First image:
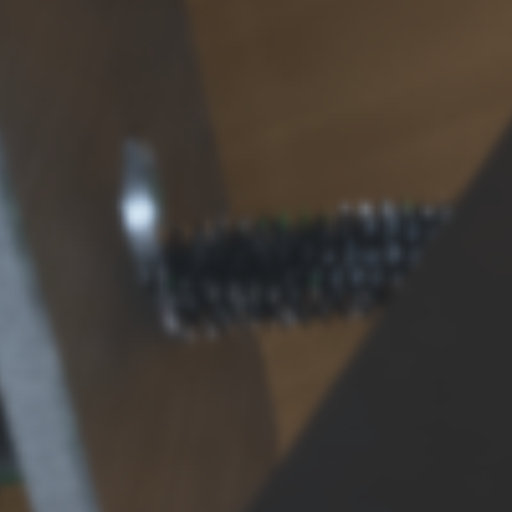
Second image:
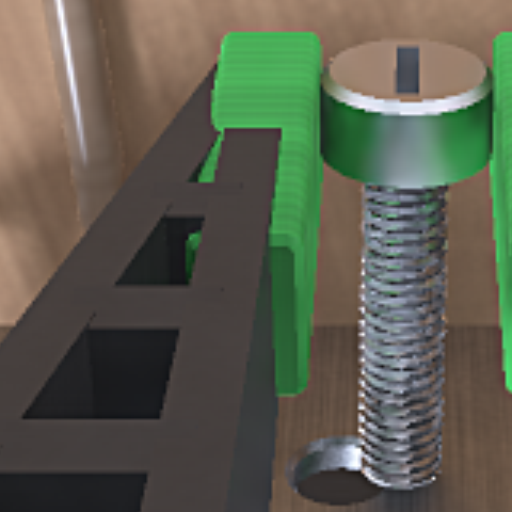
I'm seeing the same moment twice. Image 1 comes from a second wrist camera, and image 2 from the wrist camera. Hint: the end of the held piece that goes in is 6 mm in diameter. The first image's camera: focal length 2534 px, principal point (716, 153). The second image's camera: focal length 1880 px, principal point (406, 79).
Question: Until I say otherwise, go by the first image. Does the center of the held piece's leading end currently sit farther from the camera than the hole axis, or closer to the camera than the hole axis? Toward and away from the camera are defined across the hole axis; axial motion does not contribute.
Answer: farther
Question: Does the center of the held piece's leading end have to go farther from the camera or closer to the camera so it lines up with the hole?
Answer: closer
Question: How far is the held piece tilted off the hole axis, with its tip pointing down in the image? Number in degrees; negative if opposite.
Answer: 0.0
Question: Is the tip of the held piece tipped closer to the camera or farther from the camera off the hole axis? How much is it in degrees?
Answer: 2.0° closer
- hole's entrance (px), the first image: (145, 209)
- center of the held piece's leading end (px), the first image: (168, 284)
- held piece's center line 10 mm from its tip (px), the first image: (375, 260)
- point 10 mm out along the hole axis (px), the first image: (354, 185)
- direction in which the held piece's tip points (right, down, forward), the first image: [-0.99, 0.11, -0.04]
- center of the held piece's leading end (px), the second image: (400, 467)
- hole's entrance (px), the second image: (340, 469)
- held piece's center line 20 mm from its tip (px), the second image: (404, 219)
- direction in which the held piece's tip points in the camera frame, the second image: [-0.02, 0.91, 0.40]
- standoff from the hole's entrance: 0.2 mm
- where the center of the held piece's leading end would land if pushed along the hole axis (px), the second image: (400, 469)
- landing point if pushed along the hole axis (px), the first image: (163, 285)
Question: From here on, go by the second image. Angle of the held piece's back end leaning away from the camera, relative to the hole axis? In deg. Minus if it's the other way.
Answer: 1.7
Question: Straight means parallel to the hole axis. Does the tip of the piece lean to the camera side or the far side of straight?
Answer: It leans to the camera side, by 1.7°.
